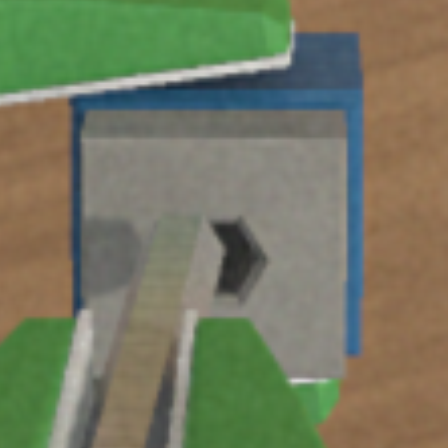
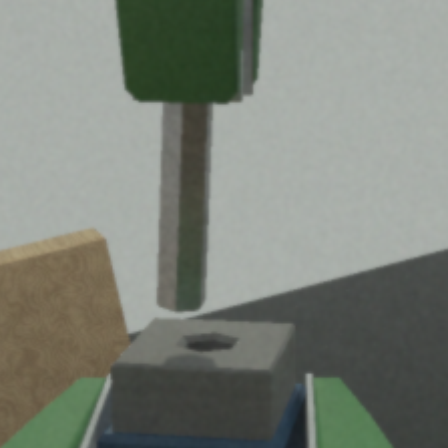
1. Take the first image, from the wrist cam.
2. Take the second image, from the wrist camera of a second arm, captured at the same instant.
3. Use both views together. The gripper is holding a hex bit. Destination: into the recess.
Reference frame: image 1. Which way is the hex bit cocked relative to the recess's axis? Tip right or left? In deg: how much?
3.0° right

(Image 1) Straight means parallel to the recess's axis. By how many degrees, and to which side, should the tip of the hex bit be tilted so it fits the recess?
3.0° to the left

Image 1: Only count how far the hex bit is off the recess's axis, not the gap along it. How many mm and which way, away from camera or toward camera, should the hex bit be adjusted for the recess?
2.6 mm away from the camera.

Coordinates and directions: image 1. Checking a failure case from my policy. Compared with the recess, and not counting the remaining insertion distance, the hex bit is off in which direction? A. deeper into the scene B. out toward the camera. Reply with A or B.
B

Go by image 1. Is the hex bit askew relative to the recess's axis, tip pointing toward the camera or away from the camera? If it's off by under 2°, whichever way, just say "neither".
Toward

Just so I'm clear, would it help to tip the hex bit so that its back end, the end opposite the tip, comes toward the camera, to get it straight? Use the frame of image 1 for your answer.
Yes
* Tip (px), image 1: (183, 246)
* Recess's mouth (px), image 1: (213, 261)
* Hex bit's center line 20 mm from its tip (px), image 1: (154, 355)
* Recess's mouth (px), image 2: (207, 342)
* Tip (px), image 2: (181, 305)
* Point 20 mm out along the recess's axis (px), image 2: (206, 184)
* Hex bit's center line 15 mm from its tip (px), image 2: (185, 187)
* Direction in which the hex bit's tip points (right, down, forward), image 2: [-0.05, 0.97, 0.23]
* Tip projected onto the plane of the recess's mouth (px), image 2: (181, 346)
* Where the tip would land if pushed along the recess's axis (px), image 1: (185, 225)

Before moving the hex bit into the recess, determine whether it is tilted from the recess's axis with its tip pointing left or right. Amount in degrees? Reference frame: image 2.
2.4° left
